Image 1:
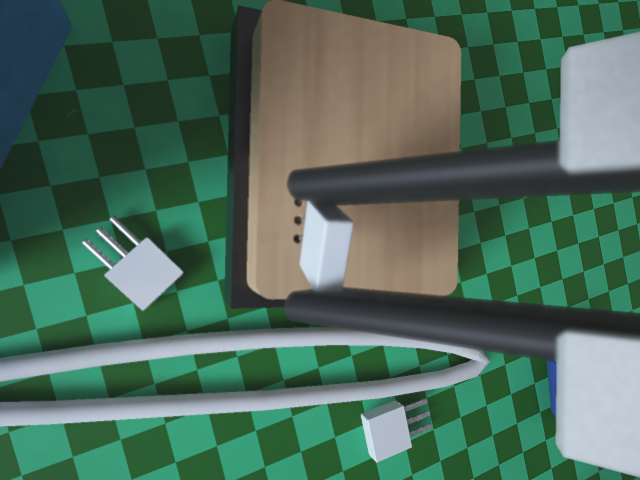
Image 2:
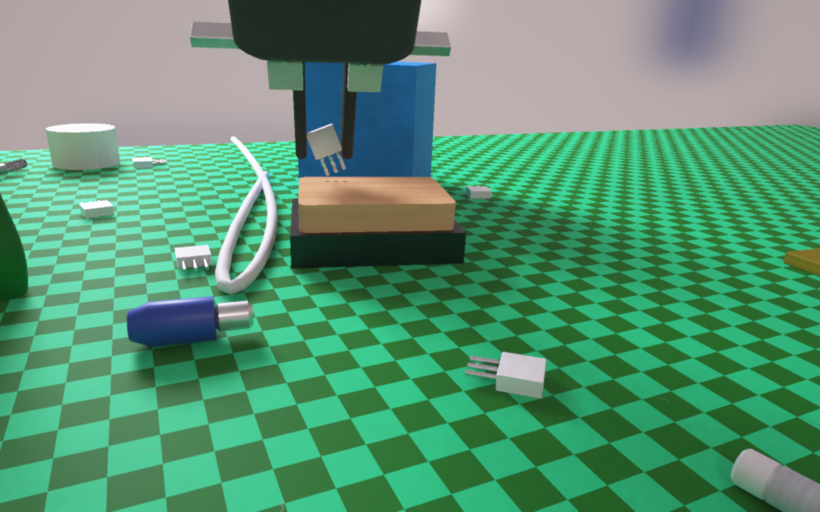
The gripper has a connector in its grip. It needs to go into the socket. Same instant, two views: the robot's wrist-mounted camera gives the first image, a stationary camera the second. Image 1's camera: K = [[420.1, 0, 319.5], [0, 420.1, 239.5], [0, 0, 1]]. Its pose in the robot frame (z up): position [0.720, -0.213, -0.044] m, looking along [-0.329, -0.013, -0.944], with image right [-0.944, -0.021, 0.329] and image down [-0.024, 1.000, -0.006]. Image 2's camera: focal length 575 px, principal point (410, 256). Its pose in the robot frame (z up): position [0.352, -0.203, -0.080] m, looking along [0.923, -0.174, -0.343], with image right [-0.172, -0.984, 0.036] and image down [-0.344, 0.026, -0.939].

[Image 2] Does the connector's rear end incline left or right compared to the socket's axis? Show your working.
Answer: Tip at (336, 172)
20 mm back along its center line: (323, 139)
If it were straight, that would be at (336, 137)
The difference has a component of 12.8 px left
At about 1.76 px/mm, that's 12.8 / 1.76 = 7.3 mm
Its rear end leans asin(7.3 / 20) = 21° that way, so its tip points right
Answer: left
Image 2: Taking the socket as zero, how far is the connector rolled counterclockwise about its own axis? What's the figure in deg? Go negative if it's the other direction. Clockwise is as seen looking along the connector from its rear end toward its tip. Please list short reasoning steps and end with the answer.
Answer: Across its tip, its midline runs from (326, 175) to (345, 168)
Matched to the socket, that would run from (326, 175) to (345, 168)
So it's rolled about 0°
Answer: 0
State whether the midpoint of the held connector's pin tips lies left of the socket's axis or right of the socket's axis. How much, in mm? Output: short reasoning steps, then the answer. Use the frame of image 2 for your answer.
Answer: Tip at (336, 172), socket at (336, 181)
Gap along the axis ≈ 5.4 mm
Pushed straight in, it lands at (336, 181)
Its miss has a component of 0.0 px left
Scale that way ≈ 1.71 px/mm
Offset = 0.0 / 1.71 = 0.0 mm
Answer: 0.0 mm
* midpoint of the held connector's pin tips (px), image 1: (304, 219)
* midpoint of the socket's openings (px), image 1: (298, 220)
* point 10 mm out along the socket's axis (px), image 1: (309, 218)
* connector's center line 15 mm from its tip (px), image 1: (319, 239)
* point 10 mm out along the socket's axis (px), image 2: (336, 164)
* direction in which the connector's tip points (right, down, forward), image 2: [0.33, 0.88, 0.35]
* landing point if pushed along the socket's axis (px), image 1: (299, 220)
